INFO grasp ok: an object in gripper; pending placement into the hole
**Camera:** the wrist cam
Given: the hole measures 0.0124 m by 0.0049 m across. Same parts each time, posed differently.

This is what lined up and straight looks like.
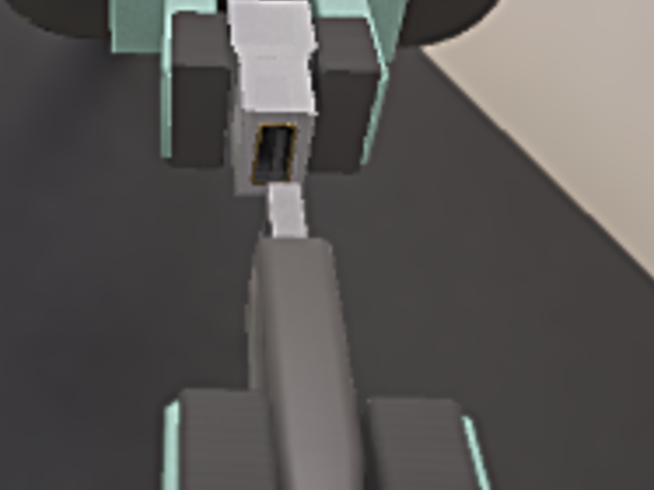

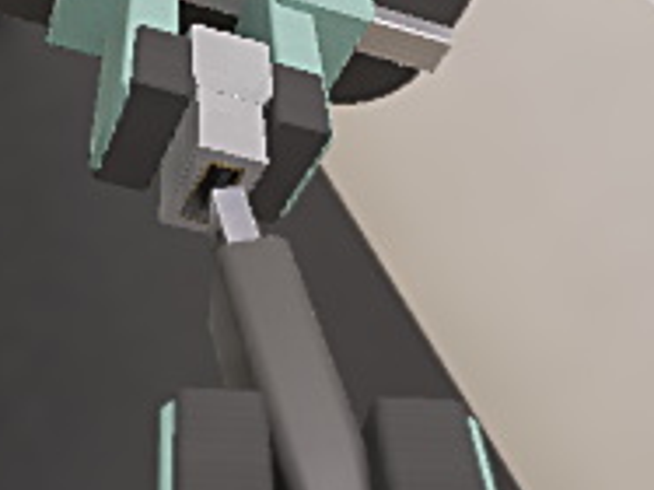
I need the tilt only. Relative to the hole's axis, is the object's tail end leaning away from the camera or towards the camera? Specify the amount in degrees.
0 deg
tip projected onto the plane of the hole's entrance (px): [223, 182]

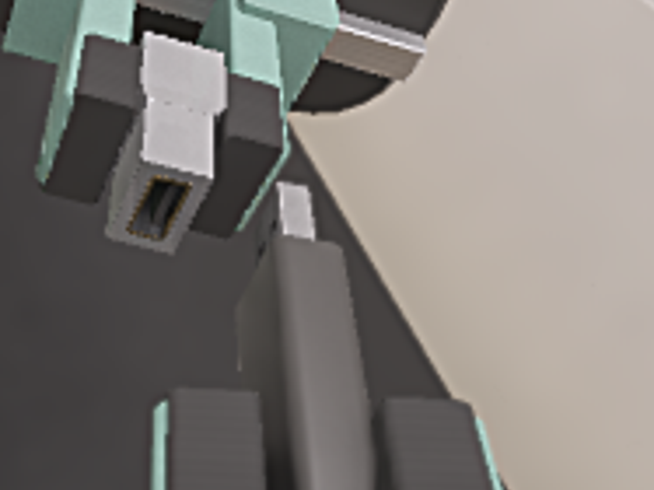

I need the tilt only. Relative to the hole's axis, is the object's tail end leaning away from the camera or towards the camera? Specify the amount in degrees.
0 deg
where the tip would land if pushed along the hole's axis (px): [279, 208]

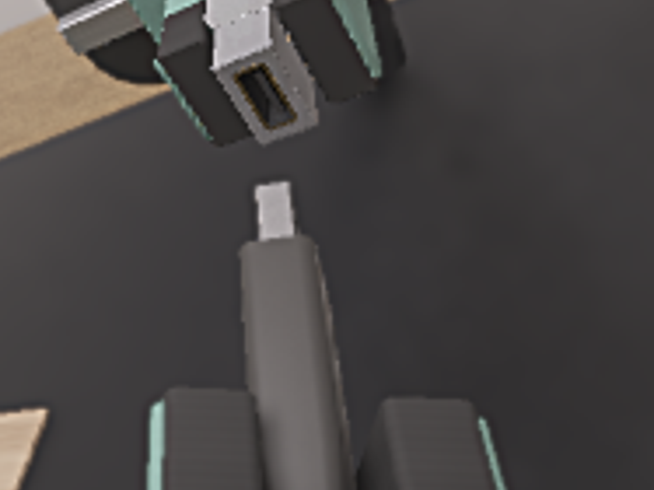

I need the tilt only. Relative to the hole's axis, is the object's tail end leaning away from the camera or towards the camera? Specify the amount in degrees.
away, 5 deg
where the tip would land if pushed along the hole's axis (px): [276, 102]

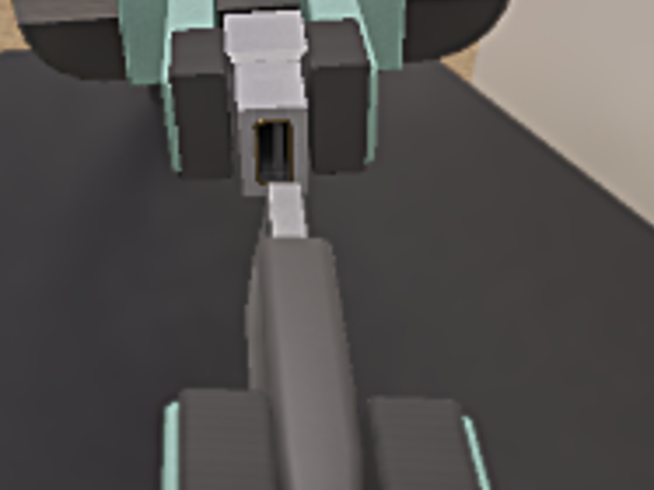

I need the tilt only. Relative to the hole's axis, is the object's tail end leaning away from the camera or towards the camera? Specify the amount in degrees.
away, 6 deg
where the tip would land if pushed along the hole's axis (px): [272, 143]

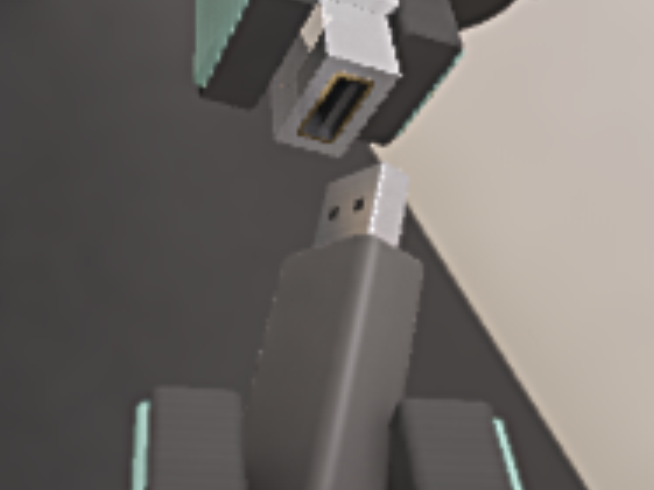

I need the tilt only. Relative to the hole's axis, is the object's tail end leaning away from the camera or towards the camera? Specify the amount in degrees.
away, 9 deg
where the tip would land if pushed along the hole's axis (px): [357, 120]
